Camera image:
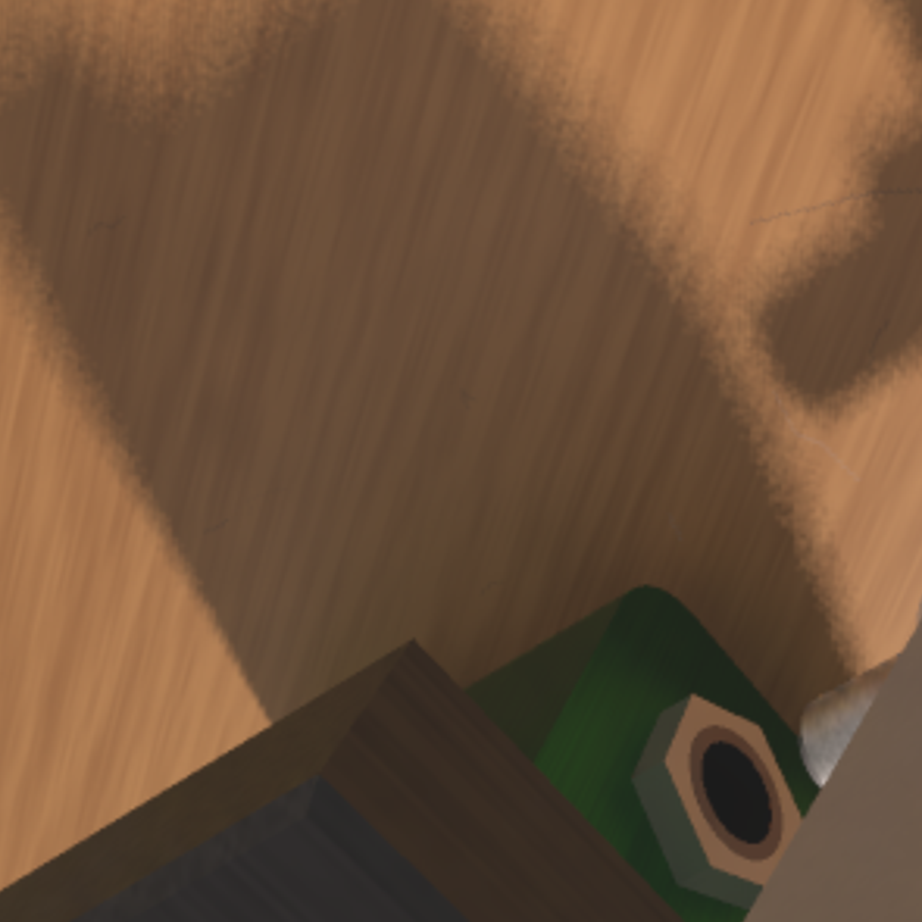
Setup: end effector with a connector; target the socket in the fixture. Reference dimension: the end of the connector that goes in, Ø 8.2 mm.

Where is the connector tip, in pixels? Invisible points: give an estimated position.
(822, 757)
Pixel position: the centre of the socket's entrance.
(737, 792)
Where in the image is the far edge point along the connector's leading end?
(839, 748)
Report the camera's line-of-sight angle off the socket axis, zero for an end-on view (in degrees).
59
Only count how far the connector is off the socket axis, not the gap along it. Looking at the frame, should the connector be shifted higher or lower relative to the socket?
Higher
